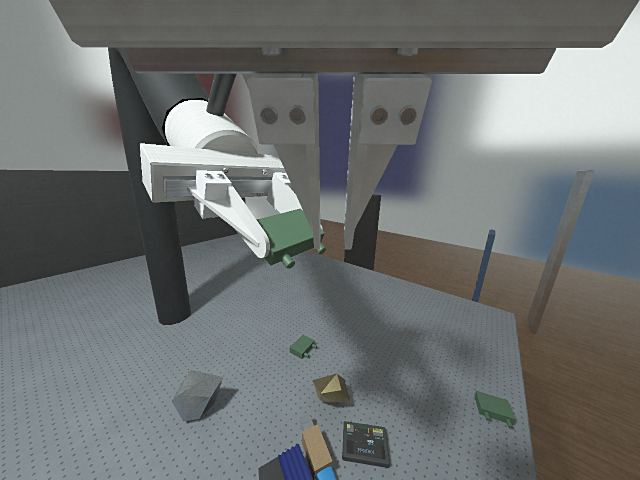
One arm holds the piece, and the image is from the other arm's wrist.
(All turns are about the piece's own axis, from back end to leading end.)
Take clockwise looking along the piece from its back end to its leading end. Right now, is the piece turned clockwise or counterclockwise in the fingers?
clockwise

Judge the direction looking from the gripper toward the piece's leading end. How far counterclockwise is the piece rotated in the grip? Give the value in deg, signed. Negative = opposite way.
-7
